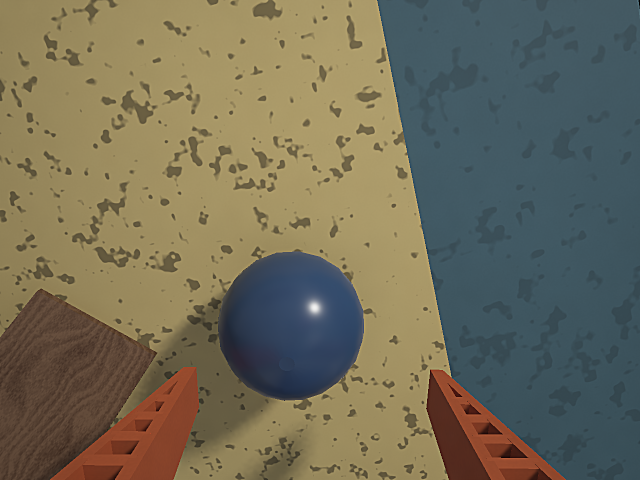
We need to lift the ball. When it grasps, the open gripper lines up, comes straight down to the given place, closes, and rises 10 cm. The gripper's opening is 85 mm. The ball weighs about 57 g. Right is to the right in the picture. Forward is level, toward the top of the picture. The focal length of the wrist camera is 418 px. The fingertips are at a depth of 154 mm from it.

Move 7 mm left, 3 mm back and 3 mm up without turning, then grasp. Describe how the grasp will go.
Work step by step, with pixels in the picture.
Open fingertips: (177, 400) and (410, 403)
Their height above the table: 47 mm
Way in: clear.
The fingers overlap it by 5 mm from their tips.
They meet a corner or a slope.
That's too steep for friction to hold.
Answer: It slips out of the fingers as they lift.

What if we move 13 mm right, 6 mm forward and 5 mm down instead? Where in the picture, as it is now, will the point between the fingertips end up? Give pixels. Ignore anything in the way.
(347, 366)

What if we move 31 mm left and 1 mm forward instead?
(229, 385)

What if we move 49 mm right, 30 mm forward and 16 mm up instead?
(470, 338)
